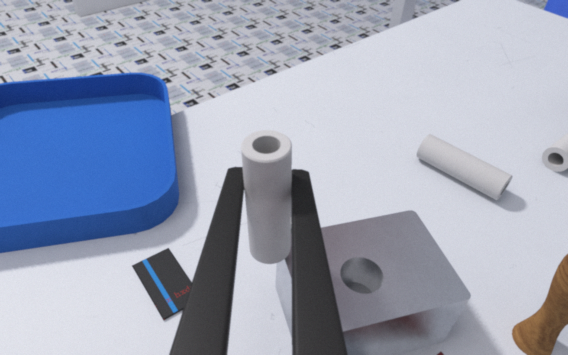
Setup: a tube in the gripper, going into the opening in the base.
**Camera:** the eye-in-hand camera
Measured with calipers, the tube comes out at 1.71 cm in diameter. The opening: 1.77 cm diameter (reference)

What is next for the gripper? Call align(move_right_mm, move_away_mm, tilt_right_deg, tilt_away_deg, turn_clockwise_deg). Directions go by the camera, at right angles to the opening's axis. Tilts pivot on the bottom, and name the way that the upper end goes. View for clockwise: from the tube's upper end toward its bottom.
align(39.1, -2.8, 3, 0, 0)
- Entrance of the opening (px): (361, 274)
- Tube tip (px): (269, 247)
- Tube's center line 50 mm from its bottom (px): (266, 155)
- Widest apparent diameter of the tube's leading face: 41 px
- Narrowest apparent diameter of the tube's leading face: 32 px
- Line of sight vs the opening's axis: 37°
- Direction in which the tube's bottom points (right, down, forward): [0.00, 0.73, 0.68]
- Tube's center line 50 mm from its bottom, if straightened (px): (273, 155)
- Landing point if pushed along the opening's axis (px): (269, 253)
